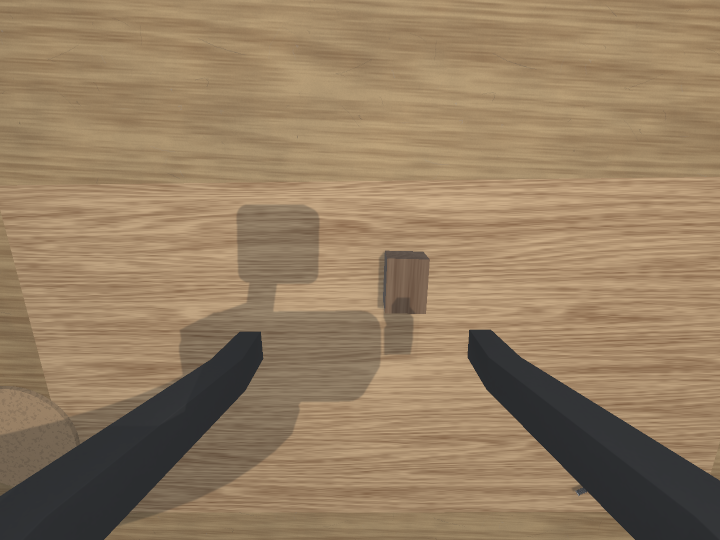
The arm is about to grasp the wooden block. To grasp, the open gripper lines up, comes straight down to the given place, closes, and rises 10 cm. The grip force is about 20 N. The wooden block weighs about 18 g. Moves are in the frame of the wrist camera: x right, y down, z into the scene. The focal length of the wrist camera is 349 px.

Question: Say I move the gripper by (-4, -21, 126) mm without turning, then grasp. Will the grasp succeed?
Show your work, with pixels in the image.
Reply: Open fingertips: (303, 280) and (409, 279)
Their height above the table: 9 mm
Way in: a finger hits the wooden block at (412, 294).
Answer: No.
